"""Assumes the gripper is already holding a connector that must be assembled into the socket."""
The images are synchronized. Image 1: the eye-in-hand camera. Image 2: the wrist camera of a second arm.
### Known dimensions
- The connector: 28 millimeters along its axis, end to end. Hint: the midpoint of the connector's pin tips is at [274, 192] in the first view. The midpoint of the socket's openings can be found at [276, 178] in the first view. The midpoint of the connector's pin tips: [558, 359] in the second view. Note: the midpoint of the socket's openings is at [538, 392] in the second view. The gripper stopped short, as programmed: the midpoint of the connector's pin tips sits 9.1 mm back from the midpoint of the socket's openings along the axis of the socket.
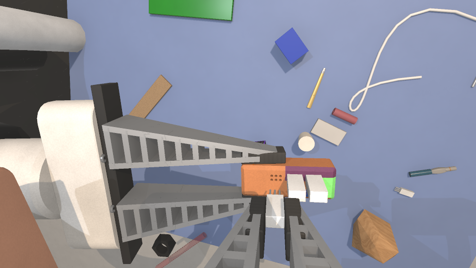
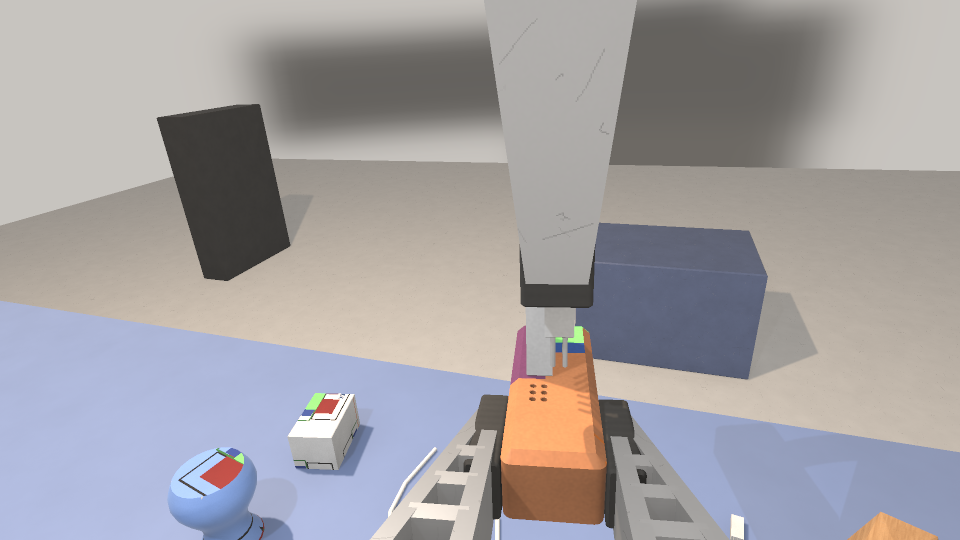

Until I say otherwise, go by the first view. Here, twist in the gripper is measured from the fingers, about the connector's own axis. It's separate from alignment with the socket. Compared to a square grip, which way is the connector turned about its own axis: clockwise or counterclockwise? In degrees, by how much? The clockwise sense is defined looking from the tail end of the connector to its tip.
0.0 degrees
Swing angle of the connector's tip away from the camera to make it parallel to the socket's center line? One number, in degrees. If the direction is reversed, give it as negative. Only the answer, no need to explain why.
0.0
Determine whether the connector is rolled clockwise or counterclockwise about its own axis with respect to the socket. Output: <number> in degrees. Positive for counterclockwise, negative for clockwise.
0.0
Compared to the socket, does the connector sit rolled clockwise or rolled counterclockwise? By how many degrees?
0.0 degrees
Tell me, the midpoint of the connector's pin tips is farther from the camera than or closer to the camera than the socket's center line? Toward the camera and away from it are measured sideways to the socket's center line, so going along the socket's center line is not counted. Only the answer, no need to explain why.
farther
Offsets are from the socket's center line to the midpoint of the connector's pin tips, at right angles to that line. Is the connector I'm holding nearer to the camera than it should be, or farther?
It's farther than it should be.
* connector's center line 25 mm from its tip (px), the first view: [274, 218]
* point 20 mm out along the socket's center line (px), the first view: [275, 195]
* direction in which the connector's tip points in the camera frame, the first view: [0.14, -0.27, 0.95]
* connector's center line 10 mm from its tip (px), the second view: [559, 318]
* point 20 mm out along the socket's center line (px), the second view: [538, 313]
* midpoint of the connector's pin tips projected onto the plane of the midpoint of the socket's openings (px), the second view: [558, 394]
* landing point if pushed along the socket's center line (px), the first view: [275, 184]
